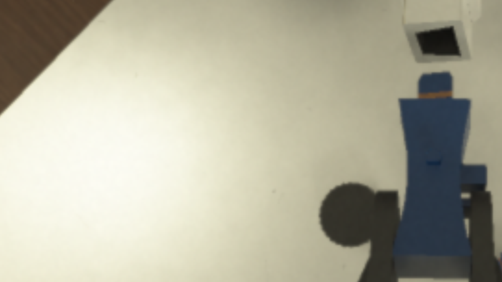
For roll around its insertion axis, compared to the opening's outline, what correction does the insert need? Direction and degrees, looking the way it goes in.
Counterclockwise 8°
